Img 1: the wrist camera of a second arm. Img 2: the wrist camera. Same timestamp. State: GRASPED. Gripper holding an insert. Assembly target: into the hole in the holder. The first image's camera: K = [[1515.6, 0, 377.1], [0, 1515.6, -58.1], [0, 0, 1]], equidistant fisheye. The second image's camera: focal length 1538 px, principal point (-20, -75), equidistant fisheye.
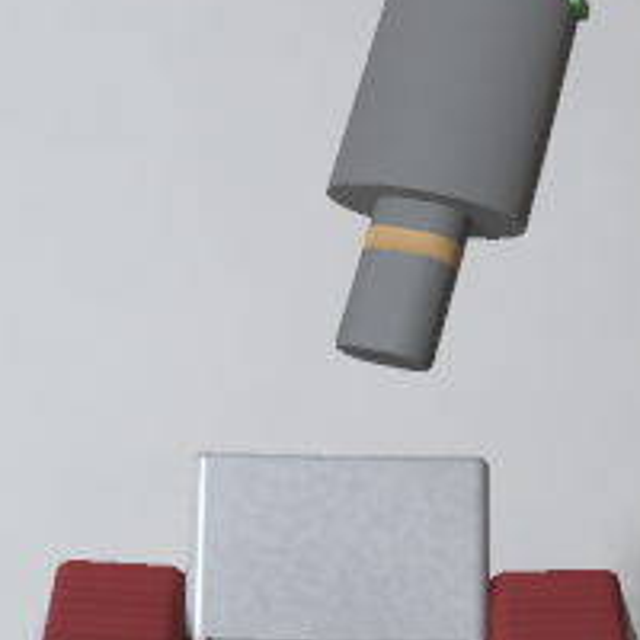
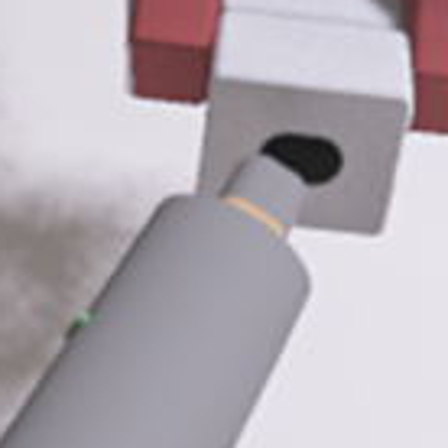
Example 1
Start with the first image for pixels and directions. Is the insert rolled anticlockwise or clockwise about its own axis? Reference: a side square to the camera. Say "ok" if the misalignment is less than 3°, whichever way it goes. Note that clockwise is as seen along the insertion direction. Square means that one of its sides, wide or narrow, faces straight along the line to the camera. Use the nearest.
Clockwise
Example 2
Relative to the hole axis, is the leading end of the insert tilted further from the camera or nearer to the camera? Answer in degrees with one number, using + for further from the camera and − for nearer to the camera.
-1
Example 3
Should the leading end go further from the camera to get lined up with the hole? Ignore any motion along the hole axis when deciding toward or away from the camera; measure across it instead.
Yes
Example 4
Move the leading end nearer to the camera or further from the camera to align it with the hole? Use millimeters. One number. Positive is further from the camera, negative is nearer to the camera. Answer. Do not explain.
2.1
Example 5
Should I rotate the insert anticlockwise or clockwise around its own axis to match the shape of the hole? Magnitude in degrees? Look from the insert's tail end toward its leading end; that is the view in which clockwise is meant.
Anticlockwise, 21°
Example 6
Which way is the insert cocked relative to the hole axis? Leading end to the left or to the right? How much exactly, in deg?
Left, 15°
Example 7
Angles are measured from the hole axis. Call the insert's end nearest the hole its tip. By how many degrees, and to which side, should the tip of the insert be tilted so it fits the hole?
15° to the right
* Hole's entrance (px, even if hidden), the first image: (339, 468)
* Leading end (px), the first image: (382, 358)
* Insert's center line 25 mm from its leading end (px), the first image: (469, 51)
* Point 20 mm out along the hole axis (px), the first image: (344, 204)
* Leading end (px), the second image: (271, 183)
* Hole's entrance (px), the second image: (300, 159)
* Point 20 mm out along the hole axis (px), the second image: (296, 284)
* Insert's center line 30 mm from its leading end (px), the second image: (158, 382)
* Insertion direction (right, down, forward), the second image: [0.19, -0.42, 0.89]
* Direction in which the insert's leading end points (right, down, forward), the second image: [0.44, -0.39, 0.80]
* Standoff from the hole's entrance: 7.8 mm
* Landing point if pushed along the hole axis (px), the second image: (274, 138)
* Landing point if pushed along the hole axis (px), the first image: (381, 466)
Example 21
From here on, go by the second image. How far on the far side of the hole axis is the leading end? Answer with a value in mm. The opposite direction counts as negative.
-2.4
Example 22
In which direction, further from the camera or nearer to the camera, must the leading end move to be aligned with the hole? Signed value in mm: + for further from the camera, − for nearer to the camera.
2.4
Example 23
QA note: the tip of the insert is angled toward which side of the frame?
Right
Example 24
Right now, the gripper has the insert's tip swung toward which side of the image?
Right
